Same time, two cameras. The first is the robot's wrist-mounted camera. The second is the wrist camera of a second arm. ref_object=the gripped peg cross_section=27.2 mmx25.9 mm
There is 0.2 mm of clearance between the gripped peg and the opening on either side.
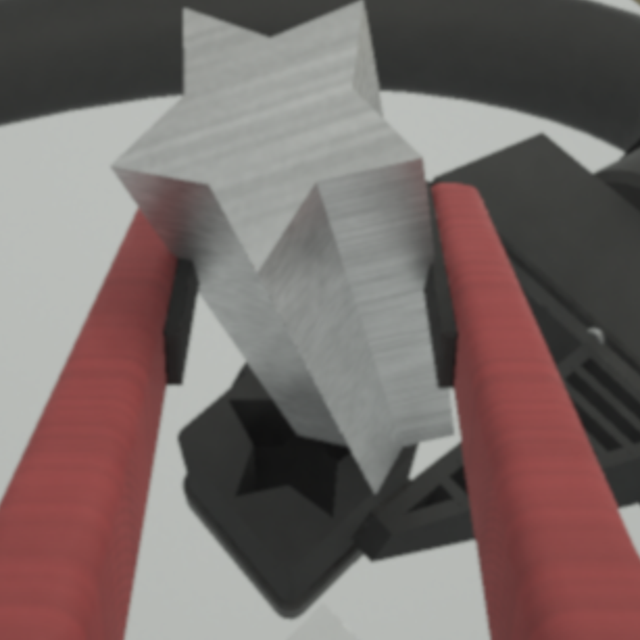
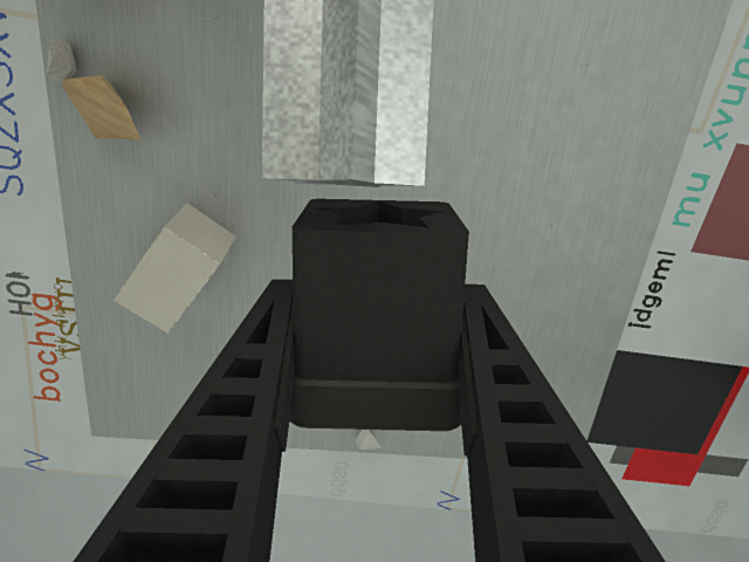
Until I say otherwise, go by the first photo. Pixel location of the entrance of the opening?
(298, 439)

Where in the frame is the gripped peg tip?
(375, 408)

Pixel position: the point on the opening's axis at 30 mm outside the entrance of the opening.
(298, 379)

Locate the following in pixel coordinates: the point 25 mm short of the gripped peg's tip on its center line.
(362, 372)

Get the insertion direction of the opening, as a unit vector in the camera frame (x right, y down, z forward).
[-0.01, 0.57, 0.82]

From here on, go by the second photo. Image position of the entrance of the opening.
(380, 213)

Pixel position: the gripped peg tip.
(342, 183)

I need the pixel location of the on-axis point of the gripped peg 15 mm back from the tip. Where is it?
(345, 94)

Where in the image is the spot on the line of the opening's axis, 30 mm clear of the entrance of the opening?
(384, 51)

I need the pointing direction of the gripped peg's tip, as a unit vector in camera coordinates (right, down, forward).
[-0.04, 0.99, 0.13]

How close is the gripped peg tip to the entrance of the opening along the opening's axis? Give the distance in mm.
7.6 mm

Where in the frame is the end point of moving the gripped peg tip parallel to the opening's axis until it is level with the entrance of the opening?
(341, 225)

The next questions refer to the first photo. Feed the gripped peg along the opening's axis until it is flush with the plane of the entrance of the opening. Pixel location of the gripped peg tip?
(373, 423)

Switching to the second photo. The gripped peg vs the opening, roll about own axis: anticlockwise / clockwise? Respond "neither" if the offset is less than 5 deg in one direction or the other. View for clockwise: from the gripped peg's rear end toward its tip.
clockwise

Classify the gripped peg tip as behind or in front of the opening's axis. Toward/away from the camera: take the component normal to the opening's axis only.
in front

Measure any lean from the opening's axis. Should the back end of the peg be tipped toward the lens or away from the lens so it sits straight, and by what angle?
Toward the lens, 10°

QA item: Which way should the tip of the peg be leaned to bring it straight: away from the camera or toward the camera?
The tip should be leaned 10° away from the camera.
